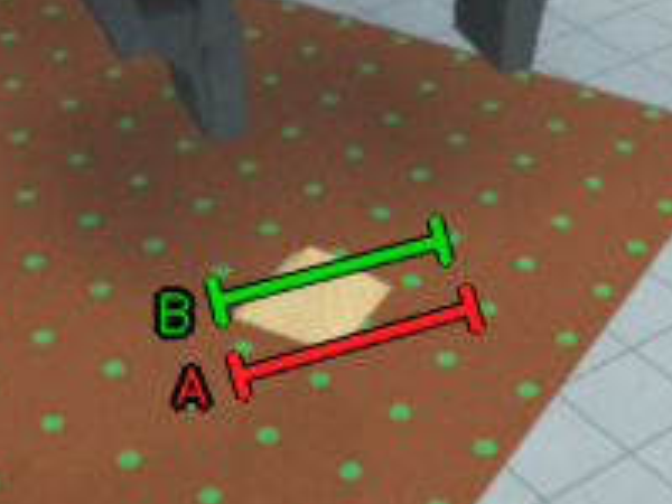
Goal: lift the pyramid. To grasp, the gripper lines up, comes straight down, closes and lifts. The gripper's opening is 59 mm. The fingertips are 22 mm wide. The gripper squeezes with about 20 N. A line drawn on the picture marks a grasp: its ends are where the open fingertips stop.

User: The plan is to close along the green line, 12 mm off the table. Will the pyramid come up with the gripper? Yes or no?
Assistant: No
